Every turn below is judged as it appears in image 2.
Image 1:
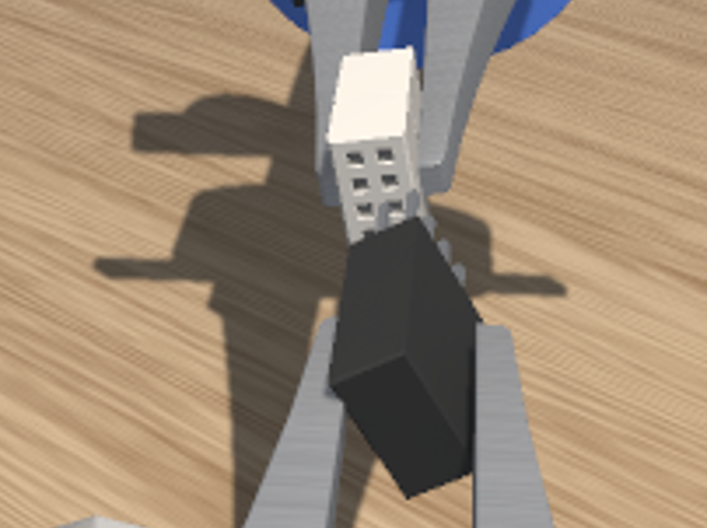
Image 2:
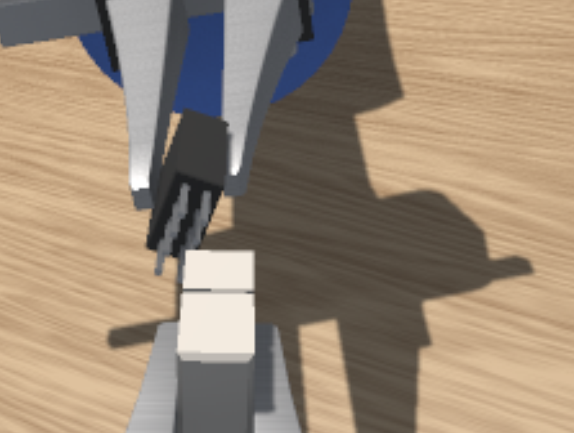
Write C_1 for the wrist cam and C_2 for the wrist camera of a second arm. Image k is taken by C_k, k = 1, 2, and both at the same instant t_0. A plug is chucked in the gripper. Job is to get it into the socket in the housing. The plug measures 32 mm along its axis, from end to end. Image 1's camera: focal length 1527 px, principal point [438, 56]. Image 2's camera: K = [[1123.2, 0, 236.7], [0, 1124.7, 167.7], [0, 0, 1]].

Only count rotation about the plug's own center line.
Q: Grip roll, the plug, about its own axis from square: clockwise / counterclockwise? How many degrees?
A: clockwise, 30 degrees

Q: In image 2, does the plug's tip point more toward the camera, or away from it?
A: toward

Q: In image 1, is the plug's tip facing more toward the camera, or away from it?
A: away

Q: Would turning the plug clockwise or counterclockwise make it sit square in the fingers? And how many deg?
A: counterclockwise, 30 degrees
